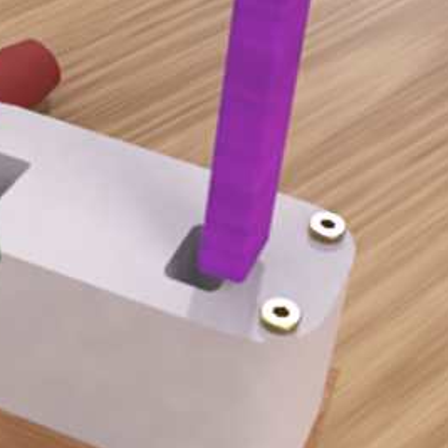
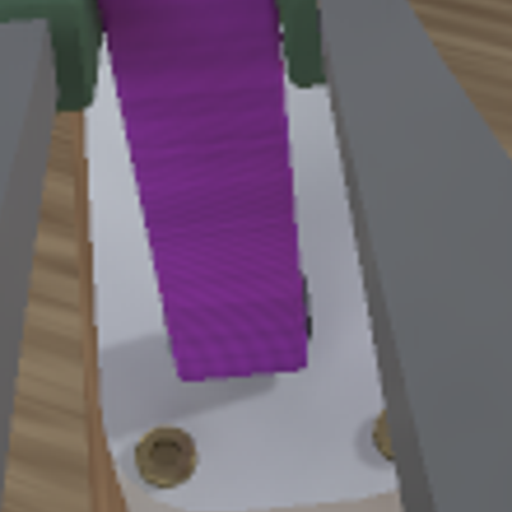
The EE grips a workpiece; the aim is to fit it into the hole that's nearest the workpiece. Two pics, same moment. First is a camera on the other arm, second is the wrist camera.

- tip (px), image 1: (233, 255)
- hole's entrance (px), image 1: (205, 256)
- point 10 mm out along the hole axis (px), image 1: (213, 201)
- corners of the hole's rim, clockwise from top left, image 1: (196, 221), (249, 239), (215, 295), (159, 274)
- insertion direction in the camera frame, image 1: [-0.12, 0.82, 0.56]
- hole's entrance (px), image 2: (236, 313)
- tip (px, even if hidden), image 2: (240, 344)
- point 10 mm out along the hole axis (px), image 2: (229, 265)
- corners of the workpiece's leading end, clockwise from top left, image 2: (180, 322), (295, 310), (301, 366), (184, 378)
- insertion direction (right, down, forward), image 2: [0.08, 0.61, 0.79]
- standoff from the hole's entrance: 2 mm
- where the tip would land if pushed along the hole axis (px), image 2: (241, 352)
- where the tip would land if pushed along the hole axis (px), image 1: (232, 265)
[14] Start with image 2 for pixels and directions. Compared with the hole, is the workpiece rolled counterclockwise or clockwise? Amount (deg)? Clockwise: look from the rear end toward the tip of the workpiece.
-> 0°
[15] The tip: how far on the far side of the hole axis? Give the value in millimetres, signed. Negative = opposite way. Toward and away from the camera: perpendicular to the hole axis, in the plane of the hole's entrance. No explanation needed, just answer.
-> -4
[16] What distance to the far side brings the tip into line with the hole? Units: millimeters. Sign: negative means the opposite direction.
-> 4
